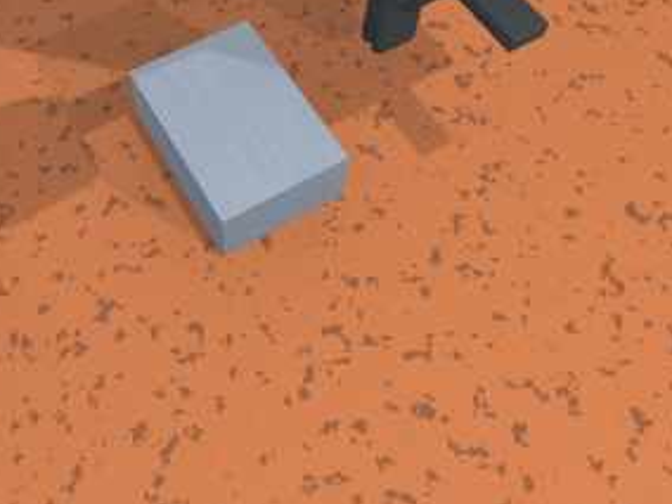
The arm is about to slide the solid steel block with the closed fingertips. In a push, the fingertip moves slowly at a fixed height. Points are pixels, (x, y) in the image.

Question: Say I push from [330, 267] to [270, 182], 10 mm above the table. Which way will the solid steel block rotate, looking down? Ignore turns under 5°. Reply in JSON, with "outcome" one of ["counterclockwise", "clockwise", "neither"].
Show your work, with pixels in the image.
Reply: In the image, it goes mostly up.
The center of mass is at [236, 133].
The push's line passes through the center of mass.
Pushing up, through the center of mass, slides it with almost no turn.
Answer: {"outcome": "neither"}
